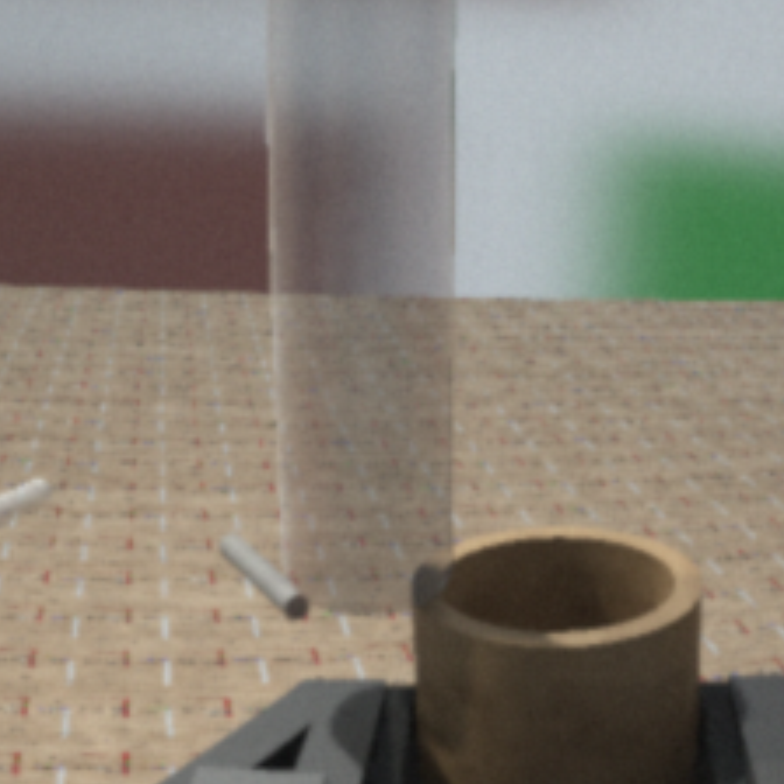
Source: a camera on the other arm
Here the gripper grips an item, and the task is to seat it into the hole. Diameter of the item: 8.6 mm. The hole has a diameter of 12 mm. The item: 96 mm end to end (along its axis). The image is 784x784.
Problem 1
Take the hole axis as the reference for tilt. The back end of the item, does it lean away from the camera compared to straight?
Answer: No

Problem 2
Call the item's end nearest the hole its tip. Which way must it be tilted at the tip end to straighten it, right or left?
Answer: right

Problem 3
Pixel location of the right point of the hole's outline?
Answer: (673,574)

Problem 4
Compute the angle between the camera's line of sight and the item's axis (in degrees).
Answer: 64

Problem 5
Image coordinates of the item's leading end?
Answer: (368,579)

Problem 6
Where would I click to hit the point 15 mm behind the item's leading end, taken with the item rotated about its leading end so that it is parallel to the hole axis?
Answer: (353,287)

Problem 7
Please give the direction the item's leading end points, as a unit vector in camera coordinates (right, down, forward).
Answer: [-0.01, 0.98, 0.17]

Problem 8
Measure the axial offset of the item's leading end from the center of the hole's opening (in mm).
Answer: 0

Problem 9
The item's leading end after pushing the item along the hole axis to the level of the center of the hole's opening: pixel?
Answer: (369,586)

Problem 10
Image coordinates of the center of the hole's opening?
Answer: (556,580)
